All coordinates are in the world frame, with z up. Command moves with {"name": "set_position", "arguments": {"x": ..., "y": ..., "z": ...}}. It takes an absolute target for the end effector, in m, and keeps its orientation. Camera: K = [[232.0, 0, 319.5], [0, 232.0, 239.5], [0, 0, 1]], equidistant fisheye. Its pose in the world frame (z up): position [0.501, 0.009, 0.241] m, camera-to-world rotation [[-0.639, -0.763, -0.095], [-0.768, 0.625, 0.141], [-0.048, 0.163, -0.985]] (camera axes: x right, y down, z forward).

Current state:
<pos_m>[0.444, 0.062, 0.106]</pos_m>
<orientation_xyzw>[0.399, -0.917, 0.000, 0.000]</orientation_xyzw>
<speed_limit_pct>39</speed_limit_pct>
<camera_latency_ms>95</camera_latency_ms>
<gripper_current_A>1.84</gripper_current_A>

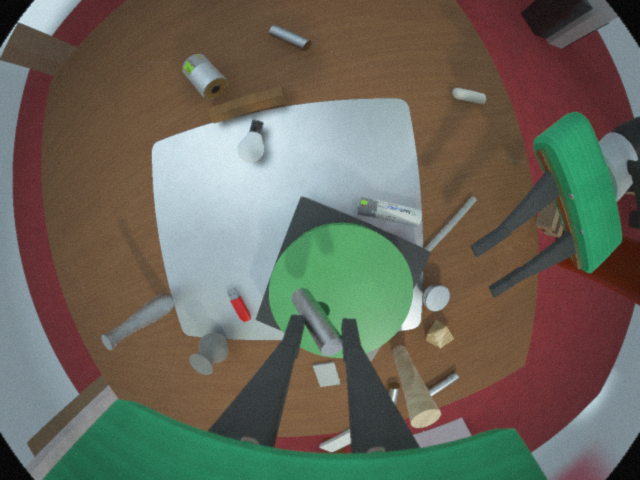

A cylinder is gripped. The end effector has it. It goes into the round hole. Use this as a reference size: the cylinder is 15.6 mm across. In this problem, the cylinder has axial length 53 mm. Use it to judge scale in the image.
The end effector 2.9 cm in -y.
{"name": "set_position", "arguments": {"x": 0.444, "y": 0.033, "z": 0.106}}
